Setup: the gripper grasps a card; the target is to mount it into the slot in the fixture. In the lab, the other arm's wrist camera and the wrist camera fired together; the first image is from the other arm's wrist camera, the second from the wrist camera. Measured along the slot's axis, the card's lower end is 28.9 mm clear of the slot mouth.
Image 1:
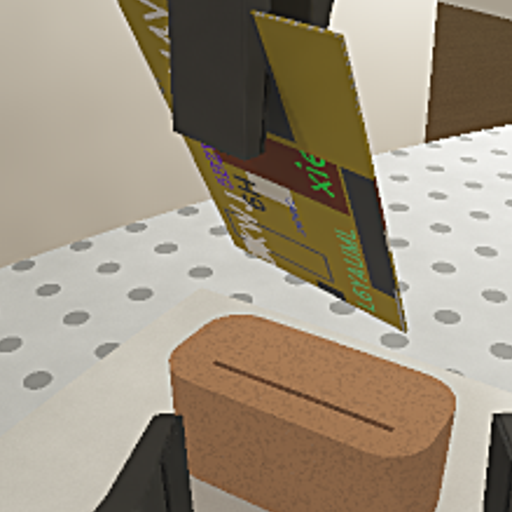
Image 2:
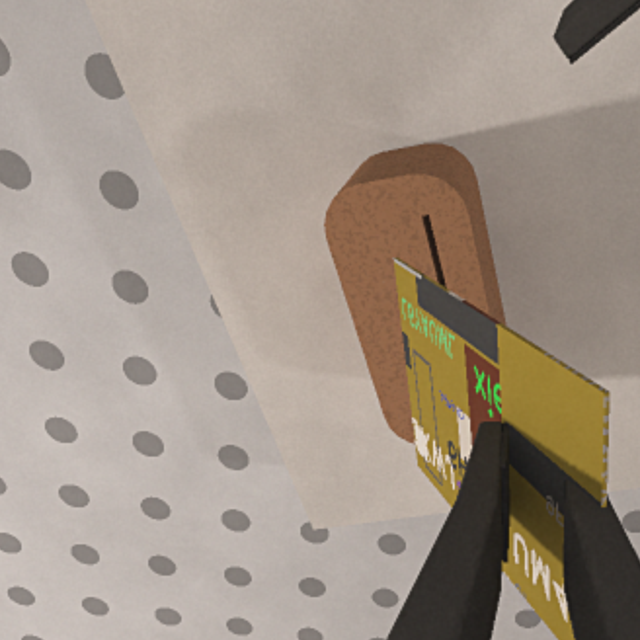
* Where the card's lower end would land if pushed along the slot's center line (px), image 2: (422, 319)

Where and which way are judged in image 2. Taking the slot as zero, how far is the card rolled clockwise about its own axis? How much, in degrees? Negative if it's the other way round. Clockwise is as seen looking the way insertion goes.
9

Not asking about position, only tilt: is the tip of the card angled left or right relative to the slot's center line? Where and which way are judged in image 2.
Left

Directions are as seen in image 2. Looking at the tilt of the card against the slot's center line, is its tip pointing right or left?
Left
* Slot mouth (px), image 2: (449, 314)
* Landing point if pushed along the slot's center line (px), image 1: (313, 379)
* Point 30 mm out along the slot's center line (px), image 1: (300, 294)
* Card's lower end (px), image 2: (407, 368)
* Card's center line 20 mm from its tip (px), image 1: (298, 236)

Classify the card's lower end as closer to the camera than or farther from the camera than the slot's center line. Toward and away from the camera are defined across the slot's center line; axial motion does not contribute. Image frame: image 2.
Farther

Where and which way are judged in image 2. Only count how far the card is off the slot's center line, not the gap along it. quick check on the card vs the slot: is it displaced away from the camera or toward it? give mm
away from the camera, 3.5 mm
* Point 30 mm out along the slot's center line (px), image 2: (438, 366)
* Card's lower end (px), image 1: (316, 285)
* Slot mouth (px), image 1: (298, 394)
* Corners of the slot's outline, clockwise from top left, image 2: (422, 217), (429, 216), (473, 398), (467, 399)

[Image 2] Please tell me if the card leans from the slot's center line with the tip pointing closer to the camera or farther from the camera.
Farther

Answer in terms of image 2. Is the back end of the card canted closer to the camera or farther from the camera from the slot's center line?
Closer

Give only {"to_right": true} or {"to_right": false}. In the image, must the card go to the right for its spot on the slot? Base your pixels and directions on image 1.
{"to_right": false}

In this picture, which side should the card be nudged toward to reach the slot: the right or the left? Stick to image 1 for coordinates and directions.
It should be nudged toward the left.

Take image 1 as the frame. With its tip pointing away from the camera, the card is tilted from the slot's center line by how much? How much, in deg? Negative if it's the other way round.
26

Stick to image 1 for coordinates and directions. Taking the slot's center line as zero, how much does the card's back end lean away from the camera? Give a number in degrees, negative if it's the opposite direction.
-26
